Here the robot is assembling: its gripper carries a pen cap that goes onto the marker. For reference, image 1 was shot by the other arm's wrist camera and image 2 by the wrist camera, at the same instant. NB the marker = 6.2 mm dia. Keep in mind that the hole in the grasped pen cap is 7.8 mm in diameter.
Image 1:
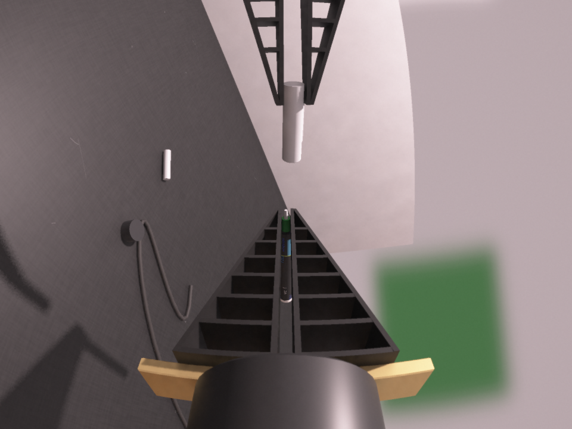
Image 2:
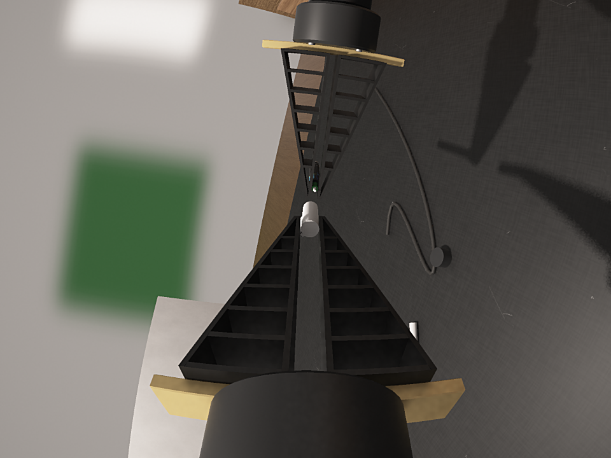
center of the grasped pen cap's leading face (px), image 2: (310, 208)
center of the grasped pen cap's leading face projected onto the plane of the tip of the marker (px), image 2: (310, 192)
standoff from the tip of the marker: 35 mm
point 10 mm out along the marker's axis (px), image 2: (314, 195)
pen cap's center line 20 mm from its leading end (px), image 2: (310, 216)
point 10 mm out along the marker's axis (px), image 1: (285, 196)
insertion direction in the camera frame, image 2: [0.02, -0.44, 0.90]
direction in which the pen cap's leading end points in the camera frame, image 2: [0.02, -0.34, 0.94]
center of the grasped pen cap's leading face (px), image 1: (291, 158)

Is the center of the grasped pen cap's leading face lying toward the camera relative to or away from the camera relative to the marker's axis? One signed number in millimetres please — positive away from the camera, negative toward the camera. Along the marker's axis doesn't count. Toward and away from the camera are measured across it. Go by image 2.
+1

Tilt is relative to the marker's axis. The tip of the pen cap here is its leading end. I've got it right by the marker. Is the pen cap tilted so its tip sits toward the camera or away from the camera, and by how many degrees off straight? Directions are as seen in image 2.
Tip away from the camera, 6°

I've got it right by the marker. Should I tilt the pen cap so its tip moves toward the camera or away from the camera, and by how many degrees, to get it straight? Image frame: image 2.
Tip toward the camera, 6°
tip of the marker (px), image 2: (314, 191)
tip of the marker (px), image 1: (285, 210)
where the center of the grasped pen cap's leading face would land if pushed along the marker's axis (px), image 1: (290, 208)
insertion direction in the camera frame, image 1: [0.00, 0.83, 0.56]
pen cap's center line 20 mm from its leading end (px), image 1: (292, 127)
